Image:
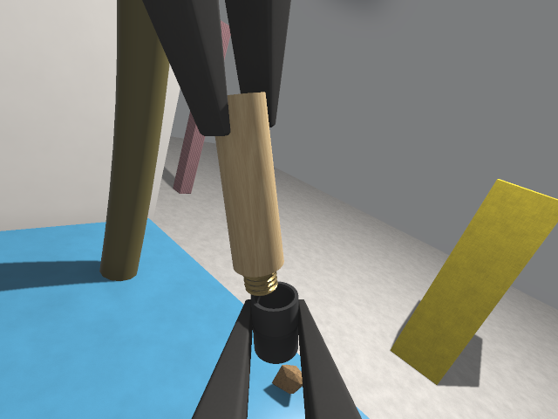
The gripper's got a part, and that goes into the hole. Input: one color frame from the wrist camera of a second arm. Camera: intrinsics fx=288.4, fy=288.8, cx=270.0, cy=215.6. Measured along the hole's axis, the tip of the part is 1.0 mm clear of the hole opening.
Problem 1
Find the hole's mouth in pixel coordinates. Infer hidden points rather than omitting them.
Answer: x=274, y=295
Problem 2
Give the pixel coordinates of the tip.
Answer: x=261, y=286
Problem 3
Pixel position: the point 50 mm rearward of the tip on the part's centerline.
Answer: x=248, y=184
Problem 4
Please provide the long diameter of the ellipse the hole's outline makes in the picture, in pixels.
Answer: 37 px
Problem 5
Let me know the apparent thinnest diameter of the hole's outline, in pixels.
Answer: 23 px
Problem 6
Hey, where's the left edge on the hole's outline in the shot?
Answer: x=255, y=296
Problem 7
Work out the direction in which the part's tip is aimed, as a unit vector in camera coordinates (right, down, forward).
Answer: [0.09, 0.93, 0.36]
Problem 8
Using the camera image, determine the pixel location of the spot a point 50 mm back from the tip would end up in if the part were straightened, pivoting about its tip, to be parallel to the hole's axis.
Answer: x=255, y=184
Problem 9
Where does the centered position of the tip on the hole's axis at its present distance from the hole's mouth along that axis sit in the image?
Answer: x=274, y=293
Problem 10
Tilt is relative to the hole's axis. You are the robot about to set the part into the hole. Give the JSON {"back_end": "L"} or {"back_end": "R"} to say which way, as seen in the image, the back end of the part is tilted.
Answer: {"back_end": "L"}
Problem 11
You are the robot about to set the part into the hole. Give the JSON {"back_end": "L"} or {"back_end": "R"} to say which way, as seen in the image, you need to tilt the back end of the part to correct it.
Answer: {"back_end": "R"}
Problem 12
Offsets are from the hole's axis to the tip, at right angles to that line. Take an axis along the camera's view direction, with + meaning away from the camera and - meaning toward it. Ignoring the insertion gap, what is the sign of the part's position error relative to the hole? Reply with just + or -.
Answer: +
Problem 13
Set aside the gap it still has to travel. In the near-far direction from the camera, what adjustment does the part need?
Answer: Move it nearer the camera.
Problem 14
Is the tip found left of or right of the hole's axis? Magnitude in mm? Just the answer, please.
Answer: left, 6 mm
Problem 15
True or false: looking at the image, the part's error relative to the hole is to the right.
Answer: False
